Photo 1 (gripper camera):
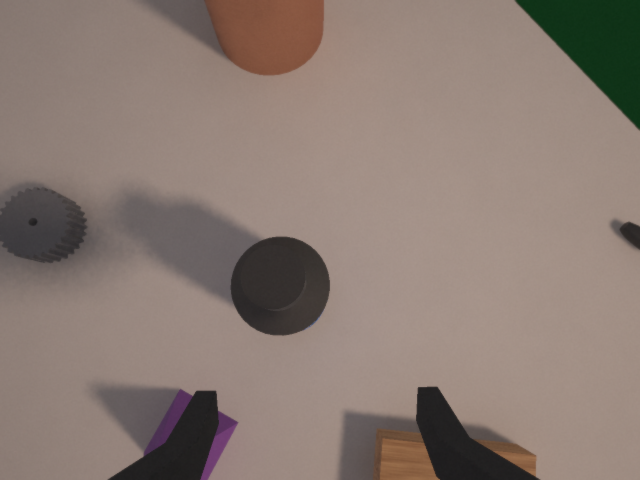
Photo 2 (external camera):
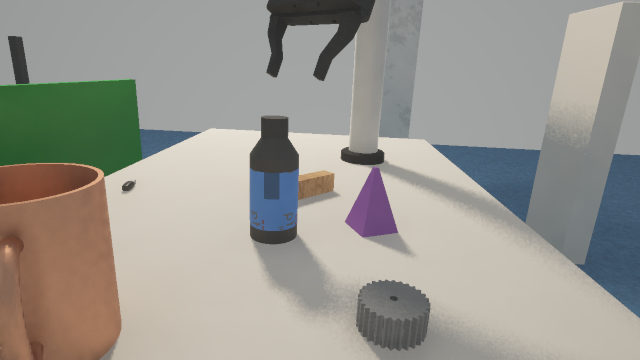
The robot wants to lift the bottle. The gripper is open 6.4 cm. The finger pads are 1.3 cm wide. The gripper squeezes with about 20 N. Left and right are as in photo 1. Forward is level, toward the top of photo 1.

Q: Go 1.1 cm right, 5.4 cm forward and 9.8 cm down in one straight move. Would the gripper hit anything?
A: Yes.
